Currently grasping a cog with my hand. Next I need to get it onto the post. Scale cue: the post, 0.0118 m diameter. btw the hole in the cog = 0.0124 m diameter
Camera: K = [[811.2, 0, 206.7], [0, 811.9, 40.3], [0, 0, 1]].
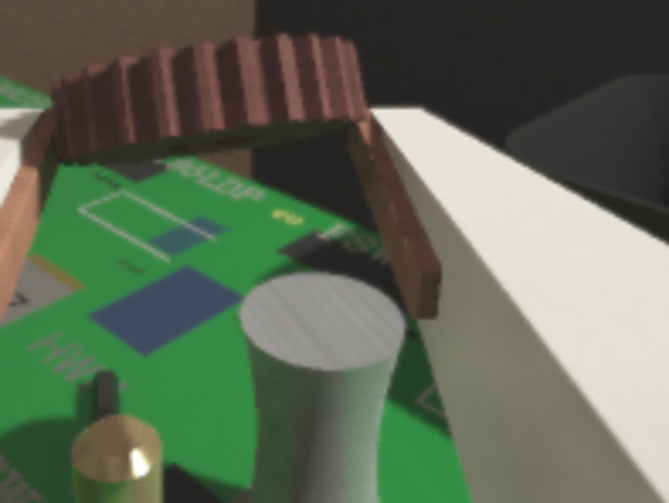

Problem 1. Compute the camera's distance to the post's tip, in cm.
12.0 cm
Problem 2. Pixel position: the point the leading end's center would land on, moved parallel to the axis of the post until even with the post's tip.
(212, 432)
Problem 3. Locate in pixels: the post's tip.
(116, 435)
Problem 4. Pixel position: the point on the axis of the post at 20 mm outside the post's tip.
(111, 302)
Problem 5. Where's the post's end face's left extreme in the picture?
(86, 436)
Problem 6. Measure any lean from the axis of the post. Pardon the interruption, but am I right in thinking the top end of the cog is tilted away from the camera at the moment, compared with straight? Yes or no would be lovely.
Yes
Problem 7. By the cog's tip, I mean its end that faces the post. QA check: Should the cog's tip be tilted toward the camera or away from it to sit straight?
The tip should be tilted 27° away from the camera.
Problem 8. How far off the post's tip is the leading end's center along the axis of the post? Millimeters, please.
41 mm
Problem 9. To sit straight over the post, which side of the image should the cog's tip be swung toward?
Left
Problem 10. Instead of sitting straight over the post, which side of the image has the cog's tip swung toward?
Right
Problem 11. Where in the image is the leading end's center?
(213, 143)
